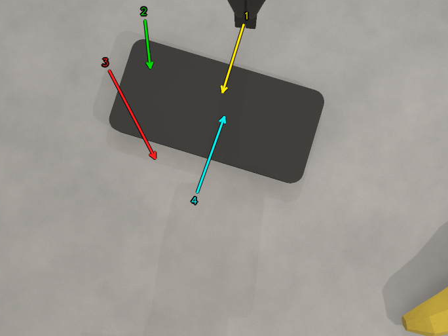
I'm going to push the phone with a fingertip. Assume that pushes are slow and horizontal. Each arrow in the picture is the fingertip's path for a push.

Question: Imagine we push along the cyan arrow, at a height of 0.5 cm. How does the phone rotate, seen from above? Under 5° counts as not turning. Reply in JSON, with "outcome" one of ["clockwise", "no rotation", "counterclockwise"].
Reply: {"outcome": "counterclockwise"}
